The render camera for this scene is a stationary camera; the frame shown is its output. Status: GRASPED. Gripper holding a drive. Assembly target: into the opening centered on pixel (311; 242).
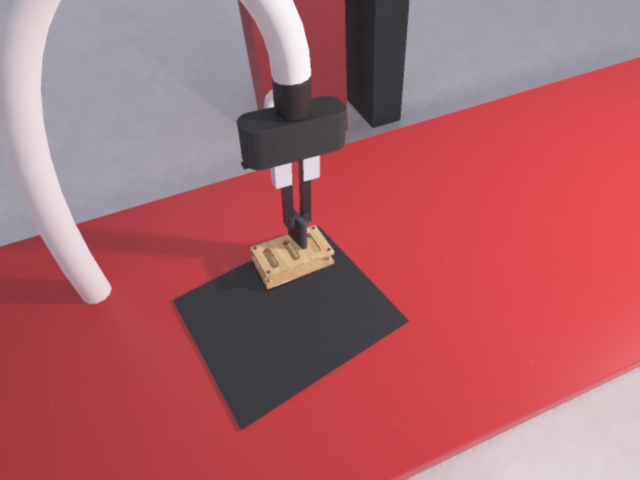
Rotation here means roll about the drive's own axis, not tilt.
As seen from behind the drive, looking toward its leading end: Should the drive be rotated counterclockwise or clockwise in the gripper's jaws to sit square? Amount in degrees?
Clockwise, 12 degrees
